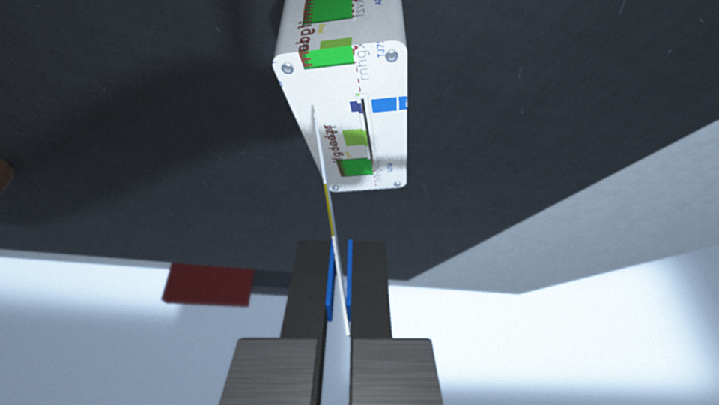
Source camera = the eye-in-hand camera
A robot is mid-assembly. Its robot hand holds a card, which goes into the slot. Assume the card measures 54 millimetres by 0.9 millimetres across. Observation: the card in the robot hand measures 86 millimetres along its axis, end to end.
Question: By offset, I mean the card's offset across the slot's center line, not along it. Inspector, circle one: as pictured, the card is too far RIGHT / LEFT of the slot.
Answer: Left
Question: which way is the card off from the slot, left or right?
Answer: left
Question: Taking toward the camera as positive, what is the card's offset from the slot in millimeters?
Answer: -3.9 mm
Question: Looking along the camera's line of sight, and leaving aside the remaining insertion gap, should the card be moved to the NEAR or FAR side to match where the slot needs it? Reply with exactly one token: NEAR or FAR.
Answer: NEAR
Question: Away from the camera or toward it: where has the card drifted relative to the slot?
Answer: Away from it
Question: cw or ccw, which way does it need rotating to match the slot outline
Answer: ccw
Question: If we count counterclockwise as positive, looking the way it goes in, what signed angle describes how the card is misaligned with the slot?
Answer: -8°
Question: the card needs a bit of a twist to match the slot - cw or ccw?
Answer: ccw
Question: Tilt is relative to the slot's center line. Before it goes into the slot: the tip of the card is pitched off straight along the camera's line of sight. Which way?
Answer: Toward the lens
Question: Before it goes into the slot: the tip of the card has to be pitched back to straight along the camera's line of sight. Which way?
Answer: Away from the lens
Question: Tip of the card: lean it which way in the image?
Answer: Right
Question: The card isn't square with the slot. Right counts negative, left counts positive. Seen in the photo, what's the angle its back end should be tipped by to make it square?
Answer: 10°
